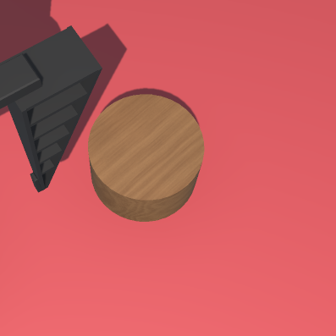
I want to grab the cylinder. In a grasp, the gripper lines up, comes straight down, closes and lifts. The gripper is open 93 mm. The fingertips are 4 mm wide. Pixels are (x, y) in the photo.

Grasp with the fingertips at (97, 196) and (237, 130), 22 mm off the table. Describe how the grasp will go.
It's held firmly, and lifts cleanly.
